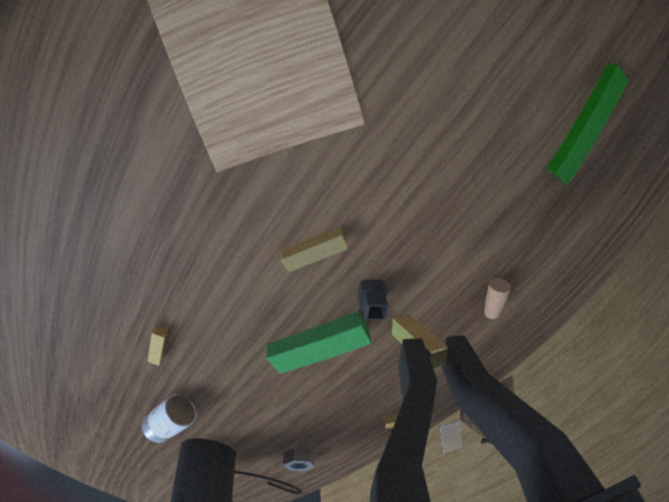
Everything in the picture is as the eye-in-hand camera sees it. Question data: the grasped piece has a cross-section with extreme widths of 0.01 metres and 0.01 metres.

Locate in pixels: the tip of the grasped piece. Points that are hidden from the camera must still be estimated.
(400, 324)

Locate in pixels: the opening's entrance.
(376, 312)

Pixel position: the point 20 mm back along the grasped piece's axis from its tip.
(418, 341)

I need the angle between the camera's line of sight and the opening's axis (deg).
44

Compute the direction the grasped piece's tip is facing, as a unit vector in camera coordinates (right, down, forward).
[-0.28, -0.23, 0.93]

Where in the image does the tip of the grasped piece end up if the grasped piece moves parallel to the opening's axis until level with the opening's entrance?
(391, 296)

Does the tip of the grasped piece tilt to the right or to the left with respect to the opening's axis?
Left

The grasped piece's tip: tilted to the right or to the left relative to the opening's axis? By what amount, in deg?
18° left

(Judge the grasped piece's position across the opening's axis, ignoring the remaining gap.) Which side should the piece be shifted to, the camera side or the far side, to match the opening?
The far side, 9.6 mm.

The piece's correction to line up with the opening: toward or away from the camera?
Away

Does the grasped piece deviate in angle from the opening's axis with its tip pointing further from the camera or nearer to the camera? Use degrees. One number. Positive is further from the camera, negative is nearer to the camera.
+12

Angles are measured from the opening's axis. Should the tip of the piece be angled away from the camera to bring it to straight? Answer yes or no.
no

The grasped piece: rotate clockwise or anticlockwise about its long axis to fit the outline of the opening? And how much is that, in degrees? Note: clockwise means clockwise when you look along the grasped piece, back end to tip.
4° clockwise
